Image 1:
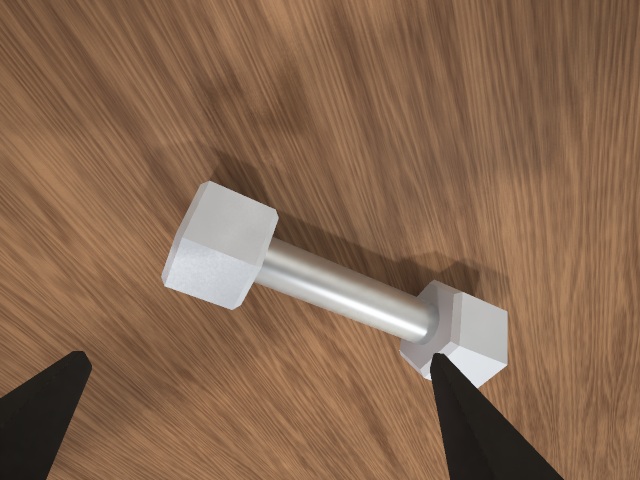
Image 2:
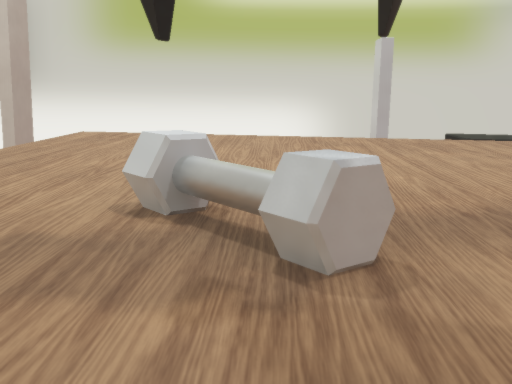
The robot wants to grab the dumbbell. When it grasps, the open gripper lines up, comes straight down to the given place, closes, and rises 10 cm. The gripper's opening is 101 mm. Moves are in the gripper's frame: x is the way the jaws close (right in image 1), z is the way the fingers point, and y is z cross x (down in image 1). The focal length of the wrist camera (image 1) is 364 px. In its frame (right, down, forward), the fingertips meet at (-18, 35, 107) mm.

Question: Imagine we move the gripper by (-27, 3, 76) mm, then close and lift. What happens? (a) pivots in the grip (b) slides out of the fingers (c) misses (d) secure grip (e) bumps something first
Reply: a

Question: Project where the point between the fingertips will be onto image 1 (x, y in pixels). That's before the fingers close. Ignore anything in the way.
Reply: (226, 228)

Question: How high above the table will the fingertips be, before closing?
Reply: 23 mm

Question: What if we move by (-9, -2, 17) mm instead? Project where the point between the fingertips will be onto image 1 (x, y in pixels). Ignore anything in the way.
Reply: (237, 314)

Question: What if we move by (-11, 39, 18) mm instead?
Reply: (247, 384)

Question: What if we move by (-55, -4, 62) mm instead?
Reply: (152, 231)

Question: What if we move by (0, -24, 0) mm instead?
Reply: (249, 300)

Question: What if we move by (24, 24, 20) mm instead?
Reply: (337, 355)

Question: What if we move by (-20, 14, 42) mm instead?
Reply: (229, 297)

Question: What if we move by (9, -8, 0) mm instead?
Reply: (287, 342)

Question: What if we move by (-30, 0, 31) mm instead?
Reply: (190, 288)
